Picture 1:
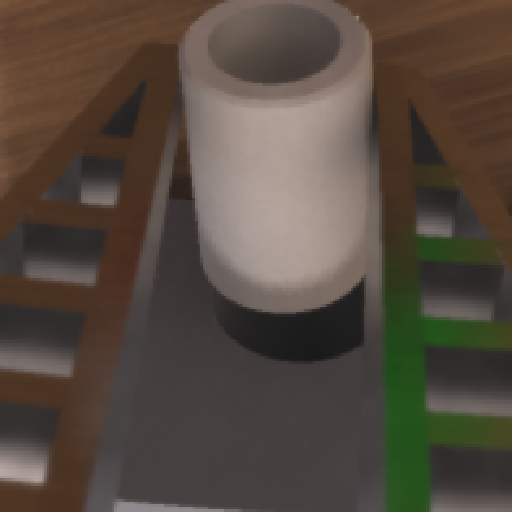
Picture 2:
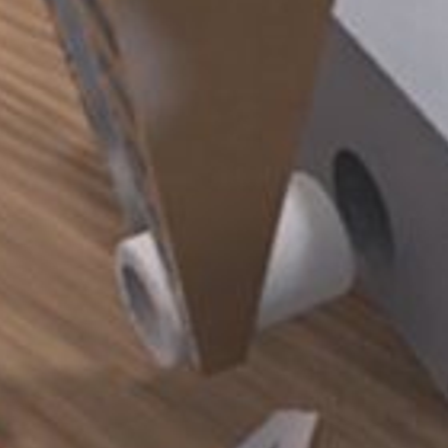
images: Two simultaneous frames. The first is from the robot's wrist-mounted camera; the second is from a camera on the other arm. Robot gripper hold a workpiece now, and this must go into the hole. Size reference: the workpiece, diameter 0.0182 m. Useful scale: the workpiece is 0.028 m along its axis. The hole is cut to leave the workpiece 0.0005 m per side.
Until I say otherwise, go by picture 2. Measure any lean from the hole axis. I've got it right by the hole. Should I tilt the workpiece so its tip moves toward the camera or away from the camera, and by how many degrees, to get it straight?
Tip toward the camera, 4.8°
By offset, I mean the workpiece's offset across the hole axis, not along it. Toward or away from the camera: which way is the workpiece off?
Toward the camera
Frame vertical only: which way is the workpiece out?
Toward the bottom
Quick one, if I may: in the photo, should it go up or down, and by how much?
Up, 1 mm
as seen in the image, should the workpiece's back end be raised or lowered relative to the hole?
it should be raised.
